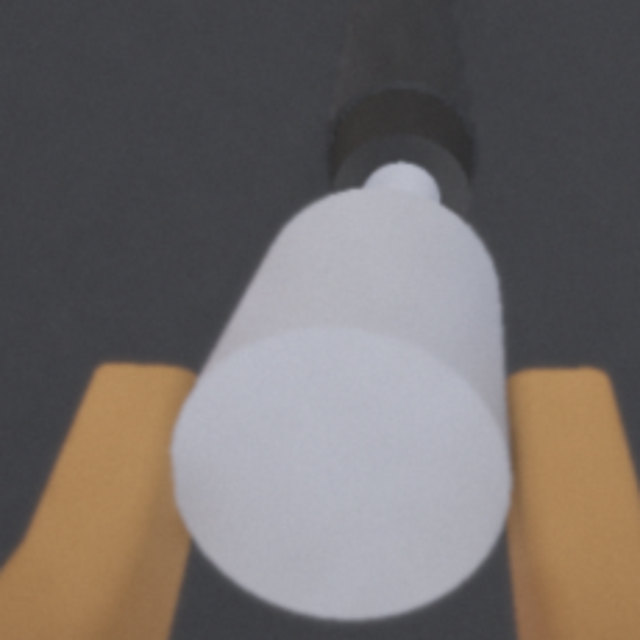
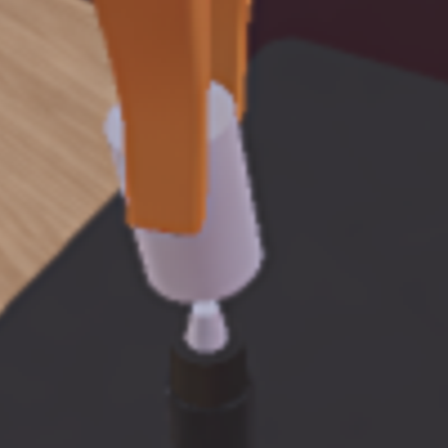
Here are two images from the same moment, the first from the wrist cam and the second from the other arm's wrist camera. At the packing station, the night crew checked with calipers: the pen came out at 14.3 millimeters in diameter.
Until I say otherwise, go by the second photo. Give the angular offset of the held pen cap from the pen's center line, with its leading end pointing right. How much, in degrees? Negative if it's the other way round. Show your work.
Leading end at (204, 261)
10 mm back along its center line: (193, 215)
If it were straight, that would be at (202, 213)
The difference has a component of 9.4 px left
At about 6.51 px/mm, that's 9.4 / 6.51 = 1.4 mm
Its back end leans asin(1.4 / 10) = 8° that way, so its leading end points right
=> 8
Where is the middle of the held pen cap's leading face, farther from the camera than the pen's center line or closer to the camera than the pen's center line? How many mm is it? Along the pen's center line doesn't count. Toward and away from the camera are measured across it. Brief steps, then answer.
The second photo: leading end at (204, 261), pen at (205, 307)
The first photo: leading end at (379, 301), pen at (400, 231)
Let g be the gap along the axis, d the offset away from the second photo's camera, and s the offset to the right in the second photo
s ≈ 0.0 mm
In the second photo it looks 7.4 mm out along the axis: 0.7 g + 0.72 d = 7.4
In the first photo it looks -1.6 mm across the axis (right is positive): 0.96 d + 0.27 s = -1.6
Solving: g = 12.3 mm, d = -1.7 mm
=> 1.7 mm closer
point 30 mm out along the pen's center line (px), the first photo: (397, 422)
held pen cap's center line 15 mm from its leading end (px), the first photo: (361, 379)
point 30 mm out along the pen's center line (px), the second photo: (200, 168)
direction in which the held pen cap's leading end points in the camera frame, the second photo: [0.11, 0.69, 0.71]
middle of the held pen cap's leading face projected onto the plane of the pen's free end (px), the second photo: (206, 314)
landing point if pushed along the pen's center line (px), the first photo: (382, 235)
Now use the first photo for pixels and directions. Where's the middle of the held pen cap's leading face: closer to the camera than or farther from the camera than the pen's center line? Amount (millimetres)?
0.5 mm farther
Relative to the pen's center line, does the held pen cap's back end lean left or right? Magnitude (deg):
3 degrees left
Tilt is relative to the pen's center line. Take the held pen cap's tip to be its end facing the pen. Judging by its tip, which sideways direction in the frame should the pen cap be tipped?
Left
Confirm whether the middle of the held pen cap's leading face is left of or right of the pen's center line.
left
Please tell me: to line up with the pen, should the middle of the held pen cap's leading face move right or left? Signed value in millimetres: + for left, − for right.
-1.6
